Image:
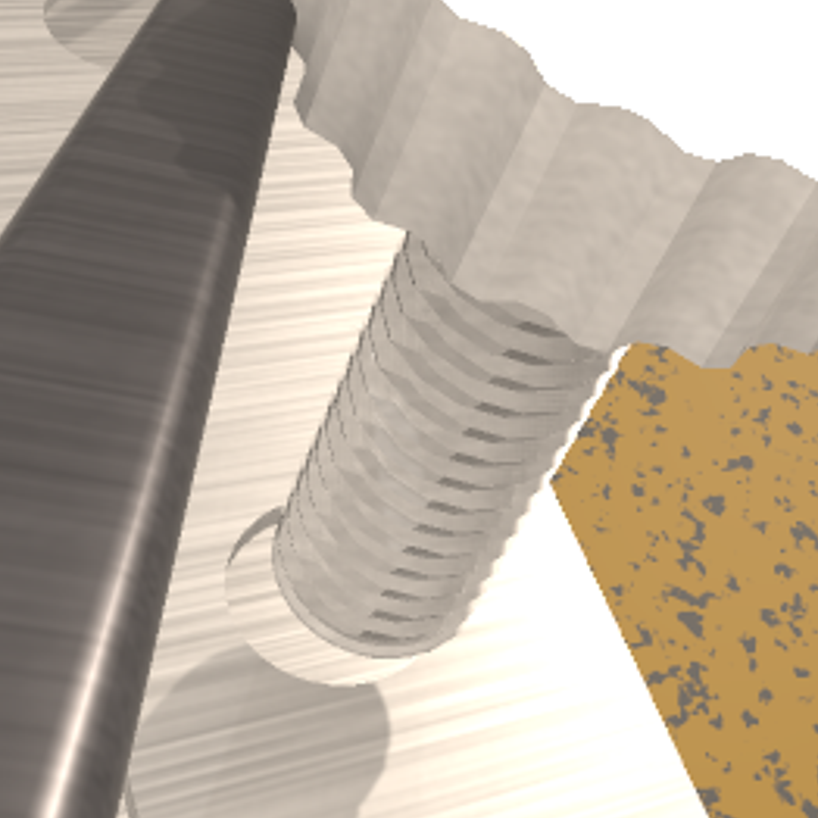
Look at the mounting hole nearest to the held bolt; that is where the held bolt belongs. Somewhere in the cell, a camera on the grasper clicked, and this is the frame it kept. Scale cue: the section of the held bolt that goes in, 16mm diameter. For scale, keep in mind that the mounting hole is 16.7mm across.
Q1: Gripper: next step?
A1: Swing the held bolt's top 5° left and 2° to the far side, pivoting on its tip. Move the held bolt 2 mm left and 2 mm to the far side. Then push it straight in.
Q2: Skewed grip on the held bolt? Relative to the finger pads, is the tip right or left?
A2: left
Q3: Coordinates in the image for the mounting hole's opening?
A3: x=336, y=586
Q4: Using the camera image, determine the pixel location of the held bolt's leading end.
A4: x=375, y=564
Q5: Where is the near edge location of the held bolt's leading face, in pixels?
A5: x=347, y=649
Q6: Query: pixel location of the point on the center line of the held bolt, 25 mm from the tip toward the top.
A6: x=484, y=350
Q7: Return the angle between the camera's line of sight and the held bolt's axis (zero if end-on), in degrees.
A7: 36
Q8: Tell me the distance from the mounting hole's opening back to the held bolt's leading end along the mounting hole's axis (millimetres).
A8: 7
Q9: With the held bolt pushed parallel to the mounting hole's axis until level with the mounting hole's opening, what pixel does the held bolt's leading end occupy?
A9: x=356, y=620
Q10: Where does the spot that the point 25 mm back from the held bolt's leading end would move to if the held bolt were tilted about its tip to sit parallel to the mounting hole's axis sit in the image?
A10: x=458, y=329
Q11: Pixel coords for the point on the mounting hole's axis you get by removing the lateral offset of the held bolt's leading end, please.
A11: x=355, y=530
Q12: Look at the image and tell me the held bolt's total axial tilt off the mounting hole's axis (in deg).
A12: 5
